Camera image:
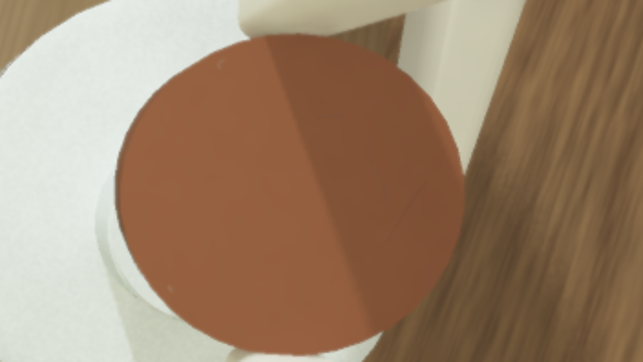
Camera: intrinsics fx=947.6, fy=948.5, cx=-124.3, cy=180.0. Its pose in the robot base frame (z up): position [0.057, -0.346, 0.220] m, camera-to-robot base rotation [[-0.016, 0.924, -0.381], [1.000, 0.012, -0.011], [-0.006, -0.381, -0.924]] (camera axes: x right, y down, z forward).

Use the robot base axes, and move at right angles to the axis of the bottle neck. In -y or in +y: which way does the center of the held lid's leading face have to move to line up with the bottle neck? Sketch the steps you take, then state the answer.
Move down in the image ≈ 6.0 mm, along [0.88, -0.21, -0.42]
Move away from the camera ≈ 0.3 mm, along [0.20, 0.98, -0.06]
y: 6.0 × -0.21 + 0.3 × 0.98 = -1.0 mm
So: -y

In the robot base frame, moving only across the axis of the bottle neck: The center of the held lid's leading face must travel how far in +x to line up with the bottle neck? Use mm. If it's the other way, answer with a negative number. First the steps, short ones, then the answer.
Move down in the image ≈ 6.0 mm, along [0.88, -0.21, -0.42]
Move away from the camera ≈ 0.3 mm, along [0.20, 0.98, -0.06]
x: 6.0 × 0.88 + 0.3 × 0.2 = 5.3 mm
So: 5.3

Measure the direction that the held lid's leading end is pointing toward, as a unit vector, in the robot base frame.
[-0.41, 0.18, -0.89]

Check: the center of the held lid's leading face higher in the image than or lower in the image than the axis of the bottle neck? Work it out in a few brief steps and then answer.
Leading end at (259, 189), bottle neck at (207, 228)
Gap along the axis ≈ 15.2 mm
Pushed straight on, it lands at (216, 182)
Its miss has a component of 46.6 px up in the image
Scale that way ≈ 7.77 px/mm
Offset = 46.6 / 7.77 = 6.0 mm
So: Higher

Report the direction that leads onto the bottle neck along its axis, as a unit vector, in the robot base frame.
[-0.42, 0.03, -0.91]

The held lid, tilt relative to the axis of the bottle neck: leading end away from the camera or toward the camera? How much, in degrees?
Away, 9°

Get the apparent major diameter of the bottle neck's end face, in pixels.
191 px

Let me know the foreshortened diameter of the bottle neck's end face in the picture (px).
186 px

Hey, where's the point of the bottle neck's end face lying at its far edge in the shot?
(300, 249)

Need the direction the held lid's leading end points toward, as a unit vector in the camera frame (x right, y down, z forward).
[0.20, -0.04, 0.98]

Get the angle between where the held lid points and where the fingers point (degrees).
10°

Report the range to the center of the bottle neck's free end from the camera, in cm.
13.0 cm

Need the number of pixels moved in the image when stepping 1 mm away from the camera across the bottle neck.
7.8

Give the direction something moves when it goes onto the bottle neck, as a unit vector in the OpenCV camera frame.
[0.04, -0.05, 1.00]

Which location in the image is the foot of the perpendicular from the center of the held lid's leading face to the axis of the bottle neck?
(248, 241)
